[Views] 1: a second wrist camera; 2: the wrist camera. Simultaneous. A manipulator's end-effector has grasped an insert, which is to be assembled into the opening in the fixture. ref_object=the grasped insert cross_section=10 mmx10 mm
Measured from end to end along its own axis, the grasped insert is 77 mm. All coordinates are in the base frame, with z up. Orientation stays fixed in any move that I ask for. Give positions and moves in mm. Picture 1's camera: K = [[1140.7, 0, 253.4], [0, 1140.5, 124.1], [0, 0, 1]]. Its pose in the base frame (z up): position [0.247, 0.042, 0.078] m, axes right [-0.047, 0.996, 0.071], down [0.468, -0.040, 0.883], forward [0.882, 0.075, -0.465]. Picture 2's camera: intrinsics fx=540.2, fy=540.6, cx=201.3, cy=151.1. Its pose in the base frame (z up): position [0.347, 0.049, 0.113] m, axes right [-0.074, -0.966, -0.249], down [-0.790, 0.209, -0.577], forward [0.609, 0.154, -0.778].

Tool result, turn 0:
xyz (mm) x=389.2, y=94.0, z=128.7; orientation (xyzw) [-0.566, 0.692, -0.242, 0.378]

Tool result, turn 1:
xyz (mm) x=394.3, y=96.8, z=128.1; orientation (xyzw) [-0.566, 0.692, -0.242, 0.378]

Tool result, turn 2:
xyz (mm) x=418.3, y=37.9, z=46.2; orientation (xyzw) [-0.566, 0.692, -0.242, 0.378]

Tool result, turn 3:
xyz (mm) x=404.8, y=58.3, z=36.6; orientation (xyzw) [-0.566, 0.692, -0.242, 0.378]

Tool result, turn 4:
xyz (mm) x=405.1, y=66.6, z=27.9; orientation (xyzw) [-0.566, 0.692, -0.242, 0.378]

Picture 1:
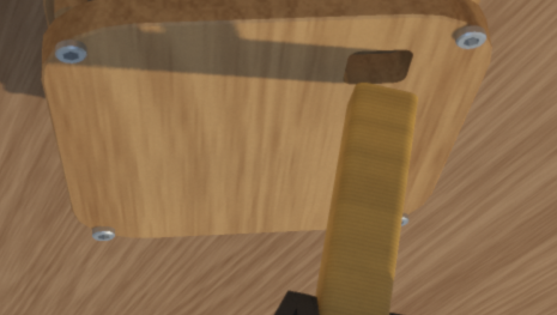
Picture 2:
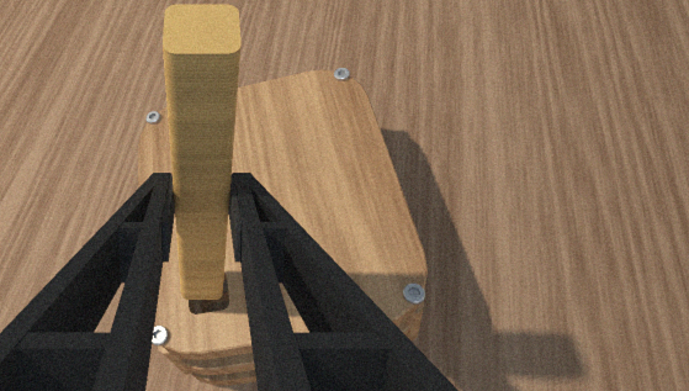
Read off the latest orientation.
[-0.566, 0.692, -0.242, 0.378]
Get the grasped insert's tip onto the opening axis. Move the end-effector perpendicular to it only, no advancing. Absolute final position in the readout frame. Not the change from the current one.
x=404.4, y=66.6, z=27.9
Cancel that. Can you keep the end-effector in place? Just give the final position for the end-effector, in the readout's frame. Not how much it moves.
x=405.1, y=66.6, z=27.9
